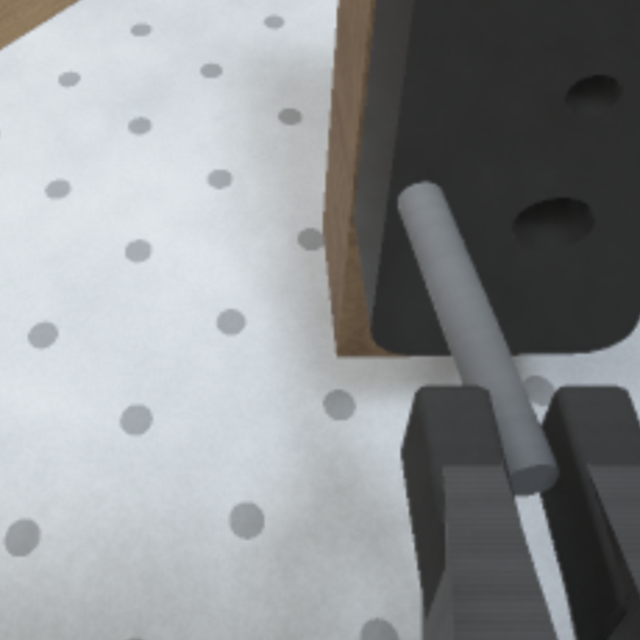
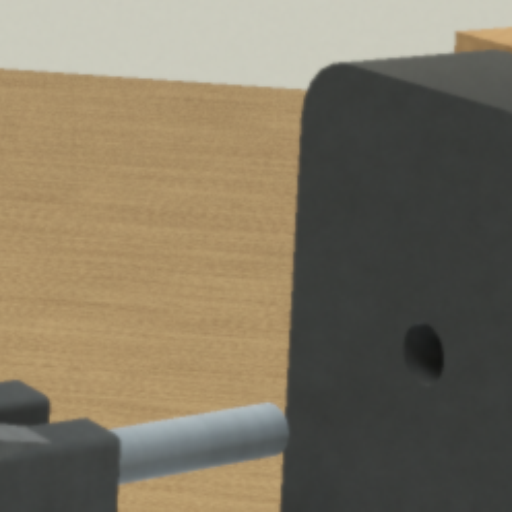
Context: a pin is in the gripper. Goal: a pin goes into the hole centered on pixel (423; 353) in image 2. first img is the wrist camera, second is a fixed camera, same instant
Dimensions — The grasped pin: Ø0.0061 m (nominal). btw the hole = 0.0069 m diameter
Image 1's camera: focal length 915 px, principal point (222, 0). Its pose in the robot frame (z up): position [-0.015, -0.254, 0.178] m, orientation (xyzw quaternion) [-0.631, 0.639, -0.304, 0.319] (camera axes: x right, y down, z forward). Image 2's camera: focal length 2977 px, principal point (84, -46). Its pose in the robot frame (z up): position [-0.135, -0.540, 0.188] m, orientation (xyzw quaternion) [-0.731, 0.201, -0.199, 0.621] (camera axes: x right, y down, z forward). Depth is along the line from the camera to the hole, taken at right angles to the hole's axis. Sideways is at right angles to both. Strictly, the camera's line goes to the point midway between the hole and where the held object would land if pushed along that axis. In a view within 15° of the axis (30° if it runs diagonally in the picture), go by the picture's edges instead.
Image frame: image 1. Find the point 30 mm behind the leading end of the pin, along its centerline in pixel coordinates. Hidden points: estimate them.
(503, 413)
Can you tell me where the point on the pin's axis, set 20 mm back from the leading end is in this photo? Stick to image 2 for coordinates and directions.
(138, 452)
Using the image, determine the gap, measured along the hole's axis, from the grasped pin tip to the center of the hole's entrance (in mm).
4 mm
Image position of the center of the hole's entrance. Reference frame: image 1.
(593, 95)
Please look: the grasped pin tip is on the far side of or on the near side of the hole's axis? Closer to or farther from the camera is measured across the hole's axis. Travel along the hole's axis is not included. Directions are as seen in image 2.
far side
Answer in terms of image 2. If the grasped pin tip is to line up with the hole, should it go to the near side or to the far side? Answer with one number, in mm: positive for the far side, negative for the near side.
-25
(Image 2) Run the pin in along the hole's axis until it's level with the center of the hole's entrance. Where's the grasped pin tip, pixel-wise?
(301, 424)
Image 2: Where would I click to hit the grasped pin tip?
(270, 429)
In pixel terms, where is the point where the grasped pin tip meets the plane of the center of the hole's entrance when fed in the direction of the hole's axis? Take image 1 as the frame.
(414, 173)
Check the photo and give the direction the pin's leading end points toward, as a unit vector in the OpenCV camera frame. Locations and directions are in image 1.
[-0.12, -0.57, 0.81]
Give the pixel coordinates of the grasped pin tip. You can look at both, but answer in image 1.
(419, 198)
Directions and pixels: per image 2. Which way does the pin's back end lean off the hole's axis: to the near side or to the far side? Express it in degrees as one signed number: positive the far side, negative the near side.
-7
